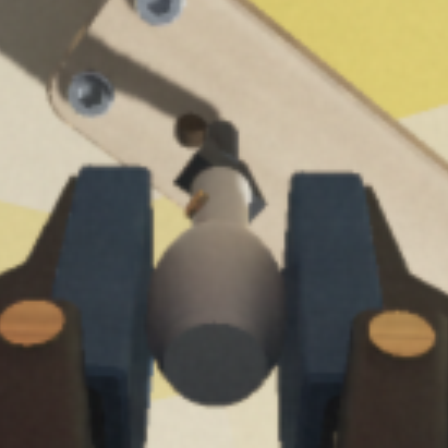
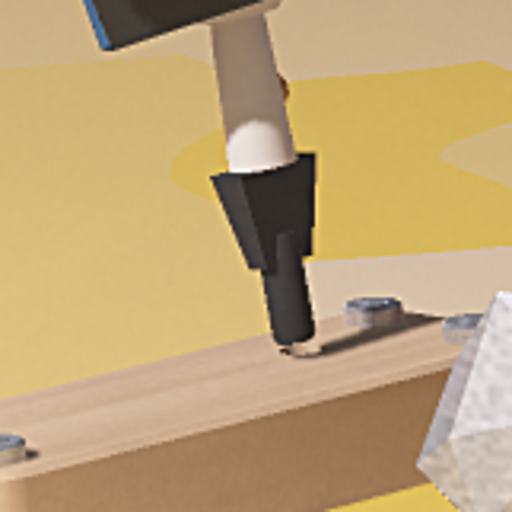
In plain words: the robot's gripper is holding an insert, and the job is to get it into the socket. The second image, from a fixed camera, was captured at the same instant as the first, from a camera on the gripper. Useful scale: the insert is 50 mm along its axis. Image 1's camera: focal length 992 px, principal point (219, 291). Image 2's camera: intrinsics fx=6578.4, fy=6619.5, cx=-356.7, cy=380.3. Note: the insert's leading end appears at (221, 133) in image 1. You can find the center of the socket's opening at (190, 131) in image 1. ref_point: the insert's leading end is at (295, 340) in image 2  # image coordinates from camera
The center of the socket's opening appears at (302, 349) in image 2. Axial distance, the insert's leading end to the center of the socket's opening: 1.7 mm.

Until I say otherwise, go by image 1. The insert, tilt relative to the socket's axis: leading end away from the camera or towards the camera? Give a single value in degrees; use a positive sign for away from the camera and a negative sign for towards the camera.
-7
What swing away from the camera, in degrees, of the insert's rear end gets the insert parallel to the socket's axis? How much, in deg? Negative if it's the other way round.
-7
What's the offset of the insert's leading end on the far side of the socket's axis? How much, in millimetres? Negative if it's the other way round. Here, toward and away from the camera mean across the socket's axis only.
-0.5
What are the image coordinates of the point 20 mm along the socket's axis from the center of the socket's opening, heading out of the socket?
(184, 180)
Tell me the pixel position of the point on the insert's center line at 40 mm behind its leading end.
(217, 303)
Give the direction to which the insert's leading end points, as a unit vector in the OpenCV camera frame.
[0.01, -0.52, 0.86]
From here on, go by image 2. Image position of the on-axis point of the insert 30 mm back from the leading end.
(239, 34)
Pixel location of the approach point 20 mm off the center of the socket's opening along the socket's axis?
(289, 145)
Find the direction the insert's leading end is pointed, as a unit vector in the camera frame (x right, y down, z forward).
[0.19, 0.97, 0.17]
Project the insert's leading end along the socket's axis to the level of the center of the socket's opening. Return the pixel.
(296, 358)
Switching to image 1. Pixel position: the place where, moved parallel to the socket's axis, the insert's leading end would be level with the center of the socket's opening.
(221, 129)
